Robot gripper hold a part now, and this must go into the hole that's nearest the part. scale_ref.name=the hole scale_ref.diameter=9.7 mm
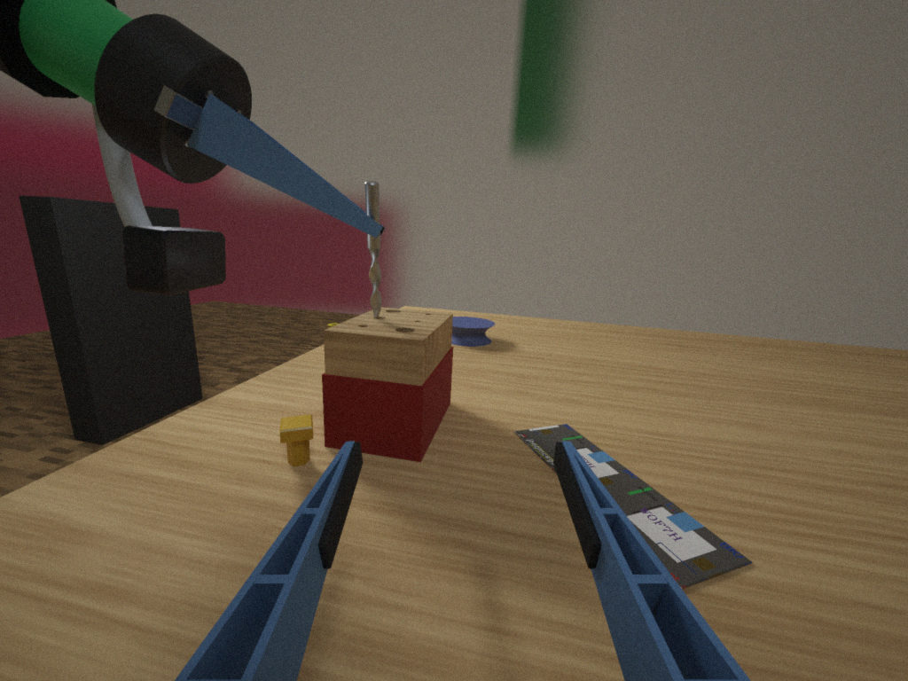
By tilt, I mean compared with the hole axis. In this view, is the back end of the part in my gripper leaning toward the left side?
Yes
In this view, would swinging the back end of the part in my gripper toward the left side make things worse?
Yes
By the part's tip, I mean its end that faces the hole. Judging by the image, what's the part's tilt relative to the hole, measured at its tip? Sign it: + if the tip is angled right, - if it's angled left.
2°
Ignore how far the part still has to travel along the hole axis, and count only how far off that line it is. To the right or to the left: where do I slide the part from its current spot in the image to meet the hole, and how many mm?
To the right, 3 mm
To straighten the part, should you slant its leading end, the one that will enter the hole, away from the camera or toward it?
toward
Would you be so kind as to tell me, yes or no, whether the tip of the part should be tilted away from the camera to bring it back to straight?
No
